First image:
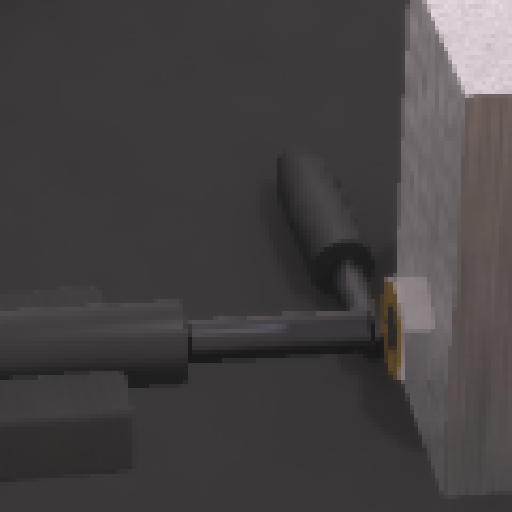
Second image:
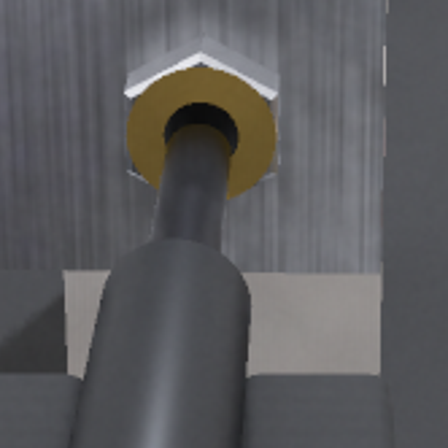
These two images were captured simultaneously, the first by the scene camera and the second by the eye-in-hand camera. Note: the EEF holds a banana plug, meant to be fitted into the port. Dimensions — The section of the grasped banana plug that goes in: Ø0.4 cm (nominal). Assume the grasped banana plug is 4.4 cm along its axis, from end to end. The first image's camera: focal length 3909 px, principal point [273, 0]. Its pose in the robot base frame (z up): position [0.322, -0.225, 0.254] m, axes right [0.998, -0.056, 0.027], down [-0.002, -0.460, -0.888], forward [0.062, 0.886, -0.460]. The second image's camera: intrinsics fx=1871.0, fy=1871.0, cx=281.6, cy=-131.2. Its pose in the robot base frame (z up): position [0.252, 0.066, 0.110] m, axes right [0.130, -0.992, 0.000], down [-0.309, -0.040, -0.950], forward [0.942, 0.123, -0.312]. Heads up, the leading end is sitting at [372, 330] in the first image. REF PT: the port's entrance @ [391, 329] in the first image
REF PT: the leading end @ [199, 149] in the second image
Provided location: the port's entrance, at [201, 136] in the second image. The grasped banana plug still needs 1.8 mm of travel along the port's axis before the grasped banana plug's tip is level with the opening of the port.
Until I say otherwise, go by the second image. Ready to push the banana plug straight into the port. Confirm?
Yes. It's lined up and straight, so guide it straight in.
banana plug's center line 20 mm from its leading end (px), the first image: [161, 343]
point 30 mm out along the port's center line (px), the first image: [73, 349]
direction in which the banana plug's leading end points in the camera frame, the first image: [0.99, -0.05, 0.15]
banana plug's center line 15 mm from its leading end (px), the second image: [180, 276]
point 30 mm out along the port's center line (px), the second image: [159, 421]
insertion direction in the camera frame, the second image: [0.02, -0.31, 0.95]
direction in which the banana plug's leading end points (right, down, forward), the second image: [0.02, -0.31, 0.95]
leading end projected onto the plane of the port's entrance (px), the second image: [201, 135]
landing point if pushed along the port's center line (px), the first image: [391, 329]
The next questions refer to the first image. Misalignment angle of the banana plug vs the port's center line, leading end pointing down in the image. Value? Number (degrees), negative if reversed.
0
